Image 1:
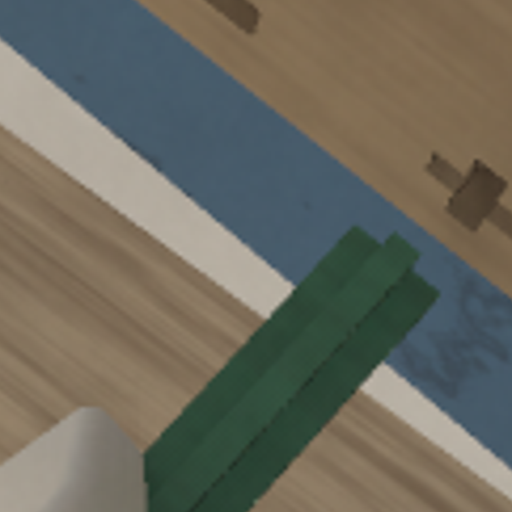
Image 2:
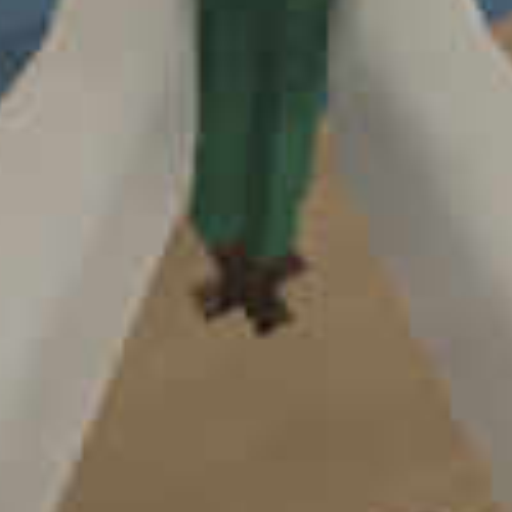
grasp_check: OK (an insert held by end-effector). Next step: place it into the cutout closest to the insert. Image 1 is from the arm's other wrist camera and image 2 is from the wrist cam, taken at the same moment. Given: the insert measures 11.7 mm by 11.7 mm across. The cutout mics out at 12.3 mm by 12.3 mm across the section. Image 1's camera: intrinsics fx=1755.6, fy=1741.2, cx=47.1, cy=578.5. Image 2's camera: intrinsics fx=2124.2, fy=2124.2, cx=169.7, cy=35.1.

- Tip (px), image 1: (393, 264)
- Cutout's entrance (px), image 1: (475, 197)
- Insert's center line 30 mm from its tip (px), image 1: (212, 465)
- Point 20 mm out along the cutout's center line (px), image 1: (357, 330)
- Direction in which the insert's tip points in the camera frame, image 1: [0.66, -0.73, 0.20]
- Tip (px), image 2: (249, 210)
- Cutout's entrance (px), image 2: (247, 279)
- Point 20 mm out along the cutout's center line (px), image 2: (251, 210)
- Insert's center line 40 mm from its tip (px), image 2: (262, 36)
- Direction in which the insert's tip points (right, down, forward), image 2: [0.01, 0.44, 0.90]
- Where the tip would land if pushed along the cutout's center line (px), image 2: (247, 244)
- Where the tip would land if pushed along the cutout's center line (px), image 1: (452, 199)

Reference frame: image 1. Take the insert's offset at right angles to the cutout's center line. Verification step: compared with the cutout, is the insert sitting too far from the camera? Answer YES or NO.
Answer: YES

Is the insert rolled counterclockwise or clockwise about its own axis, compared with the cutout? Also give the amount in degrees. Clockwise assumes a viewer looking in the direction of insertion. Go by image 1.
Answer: 0°
